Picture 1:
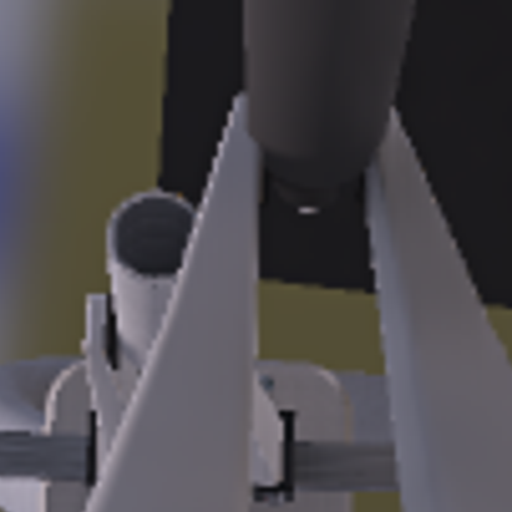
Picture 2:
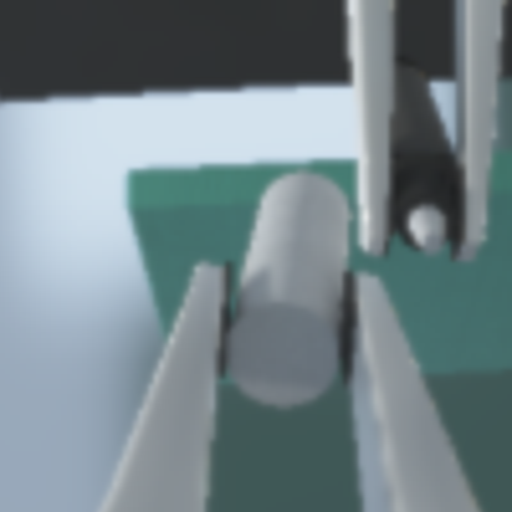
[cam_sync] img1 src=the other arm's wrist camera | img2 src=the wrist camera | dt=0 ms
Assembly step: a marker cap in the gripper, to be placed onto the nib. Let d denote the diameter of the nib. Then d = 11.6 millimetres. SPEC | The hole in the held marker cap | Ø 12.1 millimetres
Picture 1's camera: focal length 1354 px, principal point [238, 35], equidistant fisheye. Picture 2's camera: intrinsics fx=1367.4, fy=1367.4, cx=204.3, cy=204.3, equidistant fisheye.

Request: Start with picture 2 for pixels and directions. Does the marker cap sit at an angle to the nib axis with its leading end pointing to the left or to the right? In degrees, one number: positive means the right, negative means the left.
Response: 3
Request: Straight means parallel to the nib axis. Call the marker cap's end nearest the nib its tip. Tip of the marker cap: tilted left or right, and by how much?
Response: Right by 3°
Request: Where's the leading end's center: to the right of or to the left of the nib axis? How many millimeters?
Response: 19.5 mm left
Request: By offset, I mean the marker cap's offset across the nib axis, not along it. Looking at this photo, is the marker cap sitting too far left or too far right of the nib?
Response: It's sitting too far left.
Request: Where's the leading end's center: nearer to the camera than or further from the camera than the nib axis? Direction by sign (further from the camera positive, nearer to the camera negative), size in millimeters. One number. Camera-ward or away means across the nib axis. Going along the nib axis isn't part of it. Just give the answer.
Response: -9.2
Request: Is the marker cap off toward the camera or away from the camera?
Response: toward the camera
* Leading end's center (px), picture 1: [156, 236]
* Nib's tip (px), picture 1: [307, 200]
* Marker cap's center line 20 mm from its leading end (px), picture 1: [157, 280]
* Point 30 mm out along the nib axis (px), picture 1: [300, 270]
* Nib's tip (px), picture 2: [431, 243]
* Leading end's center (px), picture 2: [304, 214]
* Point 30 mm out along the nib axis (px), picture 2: [450, 317]
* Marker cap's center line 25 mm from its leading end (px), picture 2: [295, 273]
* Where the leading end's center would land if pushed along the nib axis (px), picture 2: [304, 207]
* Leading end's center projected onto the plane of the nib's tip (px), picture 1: [154, 228]
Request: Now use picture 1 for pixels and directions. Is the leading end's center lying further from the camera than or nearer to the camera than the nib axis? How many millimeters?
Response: 3.4 mm nearer
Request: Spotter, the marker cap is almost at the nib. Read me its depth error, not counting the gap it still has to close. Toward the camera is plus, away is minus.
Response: +3.4 mm
